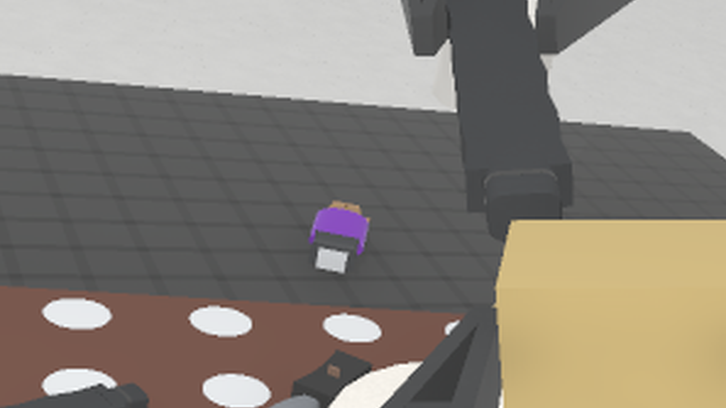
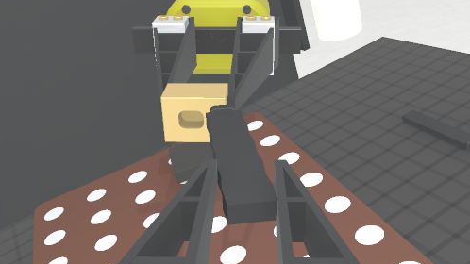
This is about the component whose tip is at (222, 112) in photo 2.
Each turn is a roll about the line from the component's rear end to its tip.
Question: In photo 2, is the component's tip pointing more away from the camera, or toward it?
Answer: away
